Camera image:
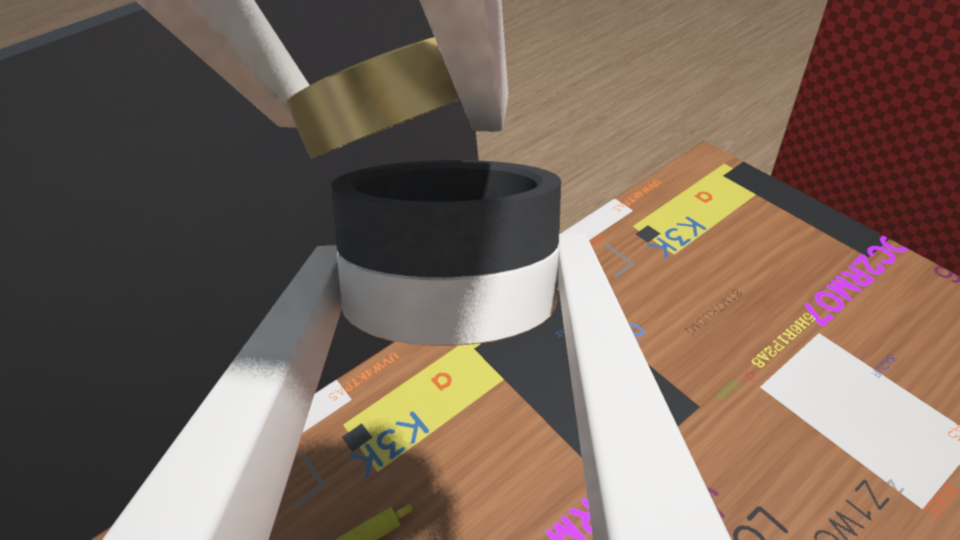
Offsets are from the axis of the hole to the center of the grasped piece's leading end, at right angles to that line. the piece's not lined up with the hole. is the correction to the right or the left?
to the right
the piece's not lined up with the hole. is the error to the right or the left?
to the left
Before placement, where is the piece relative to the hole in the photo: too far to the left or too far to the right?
It's too far to the left.
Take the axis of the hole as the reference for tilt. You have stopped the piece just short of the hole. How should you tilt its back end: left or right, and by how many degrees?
Right, 20.0°
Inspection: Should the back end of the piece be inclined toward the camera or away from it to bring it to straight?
The back end should be inclined 6.5° toward the camera.
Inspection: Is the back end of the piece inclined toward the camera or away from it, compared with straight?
The back end is inclined 6.5° away from the camera.
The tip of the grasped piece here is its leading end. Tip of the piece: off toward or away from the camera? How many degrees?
Toward, 6.5°
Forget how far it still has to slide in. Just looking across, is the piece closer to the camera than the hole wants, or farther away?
farther away
